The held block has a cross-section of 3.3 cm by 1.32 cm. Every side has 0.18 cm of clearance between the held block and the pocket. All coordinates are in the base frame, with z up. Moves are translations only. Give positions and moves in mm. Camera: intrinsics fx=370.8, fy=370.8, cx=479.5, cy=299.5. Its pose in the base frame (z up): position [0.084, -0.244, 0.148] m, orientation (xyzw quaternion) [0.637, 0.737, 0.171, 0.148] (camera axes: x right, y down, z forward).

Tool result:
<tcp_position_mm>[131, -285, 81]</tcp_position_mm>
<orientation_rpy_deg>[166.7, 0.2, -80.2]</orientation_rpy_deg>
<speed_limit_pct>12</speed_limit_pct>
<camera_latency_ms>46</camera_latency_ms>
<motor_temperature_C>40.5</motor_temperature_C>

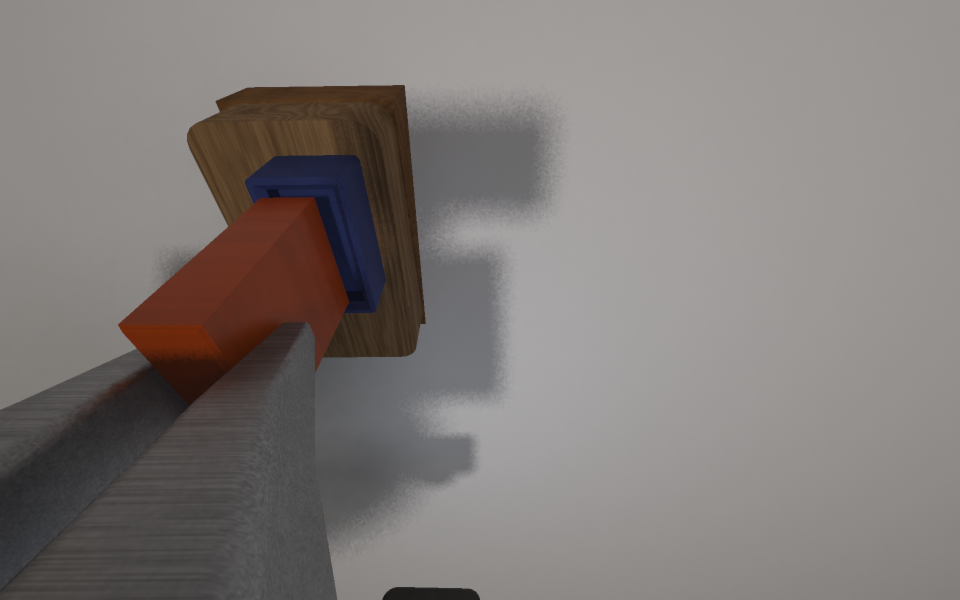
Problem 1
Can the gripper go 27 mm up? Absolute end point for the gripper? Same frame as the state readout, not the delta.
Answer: [131, -285, 108]
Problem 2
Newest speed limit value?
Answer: 12%
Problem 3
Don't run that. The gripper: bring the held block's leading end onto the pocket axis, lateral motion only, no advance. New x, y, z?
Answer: [132, -284, 81]
